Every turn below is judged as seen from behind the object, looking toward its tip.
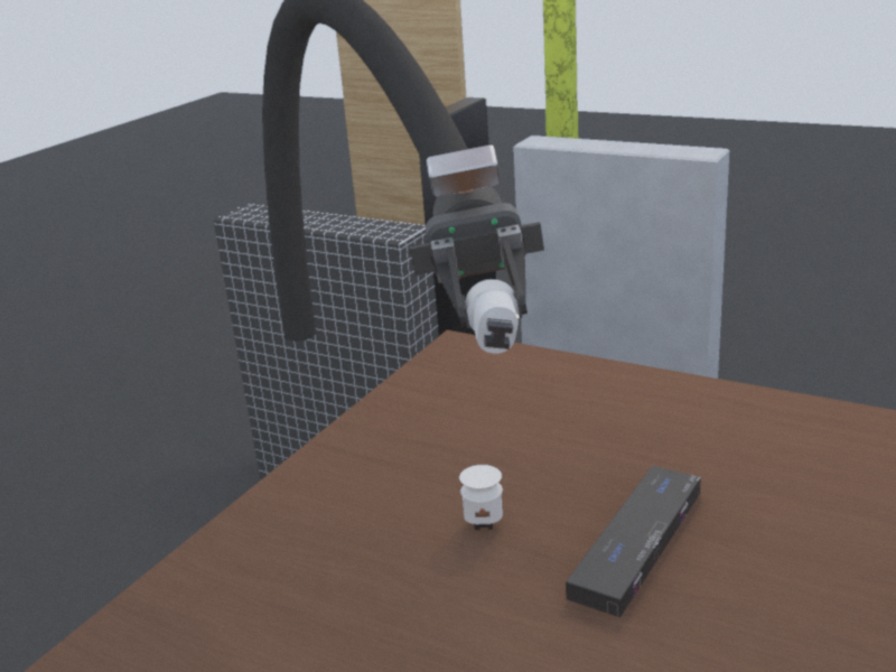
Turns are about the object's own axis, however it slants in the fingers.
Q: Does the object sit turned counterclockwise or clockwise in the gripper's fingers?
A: counterclockwise
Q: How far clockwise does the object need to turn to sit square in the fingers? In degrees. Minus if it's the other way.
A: 18
